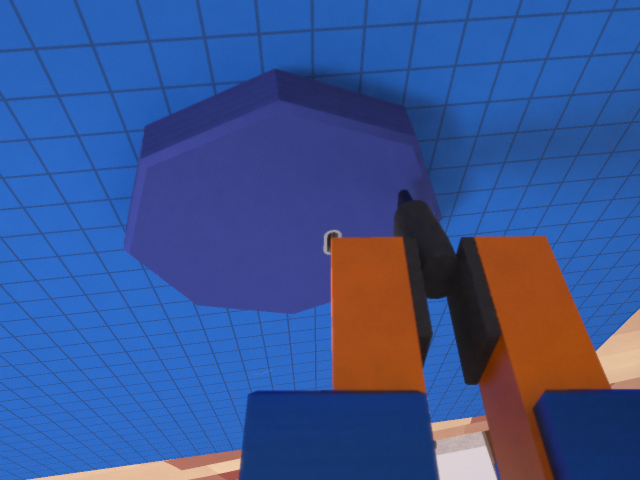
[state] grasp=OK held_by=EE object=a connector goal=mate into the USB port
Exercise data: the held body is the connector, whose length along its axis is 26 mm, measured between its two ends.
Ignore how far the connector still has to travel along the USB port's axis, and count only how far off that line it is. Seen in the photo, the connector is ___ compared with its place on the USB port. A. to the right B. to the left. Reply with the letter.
A

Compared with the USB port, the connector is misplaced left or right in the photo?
Right

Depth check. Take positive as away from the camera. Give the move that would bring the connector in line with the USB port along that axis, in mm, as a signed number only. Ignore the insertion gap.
+12.8

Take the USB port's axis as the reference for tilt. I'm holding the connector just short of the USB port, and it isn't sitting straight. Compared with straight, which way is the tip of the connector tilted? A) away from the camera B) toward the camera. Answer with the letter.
A

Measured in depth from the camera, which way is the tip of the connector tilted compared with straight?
Away from the camera

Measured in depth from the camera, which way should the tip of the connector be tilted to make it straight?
Toward the camera
